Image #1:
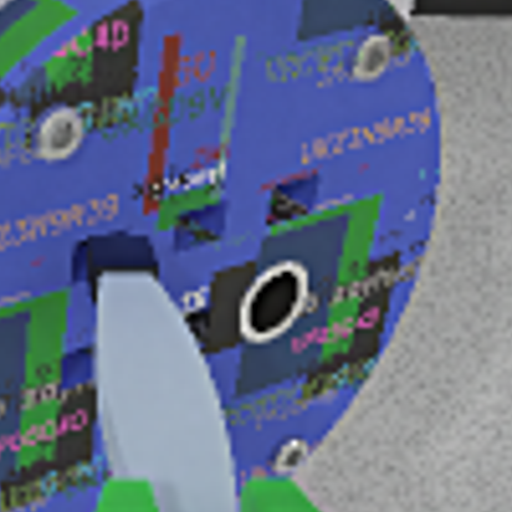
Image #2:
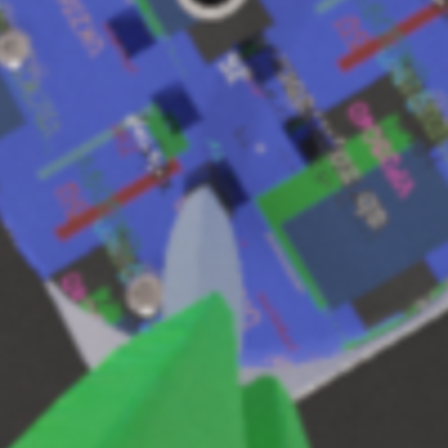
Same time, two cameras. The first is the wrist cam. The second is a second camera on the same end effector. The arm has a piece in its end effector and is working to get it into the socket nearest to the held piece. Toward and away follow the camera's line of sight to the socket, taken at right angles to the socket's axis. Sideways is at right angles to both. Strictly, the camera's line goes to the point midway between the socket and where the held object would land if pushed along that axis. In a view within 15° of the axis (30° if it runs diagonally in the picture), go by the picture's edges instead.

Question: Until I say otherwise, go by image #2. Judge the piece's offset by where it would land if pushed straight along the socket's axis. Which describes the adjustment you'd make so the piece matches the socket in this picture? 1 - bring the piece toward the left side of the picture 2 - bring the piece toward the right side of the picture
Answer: 2
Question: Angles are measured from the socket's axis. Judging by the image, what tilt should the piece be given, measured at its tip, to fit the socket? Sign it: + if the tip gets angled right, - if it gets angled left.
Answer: 7.8°
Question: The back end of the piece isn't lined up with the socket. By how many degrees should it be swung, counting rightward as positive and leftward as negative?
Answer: -7.8°
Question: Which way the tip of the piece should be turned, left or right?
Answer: It should be turned to the right.
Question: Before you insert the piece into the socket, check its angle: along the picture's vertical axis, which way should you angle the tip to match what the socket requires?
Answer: Down
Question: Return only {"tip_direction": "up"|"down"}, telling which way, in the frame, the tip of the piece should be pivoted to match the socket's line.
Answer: {"tip_direction": "down"}
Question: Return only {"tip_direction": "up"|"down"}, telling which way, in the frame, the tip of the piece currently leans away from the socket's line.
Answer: {"tip_direction": "up"}
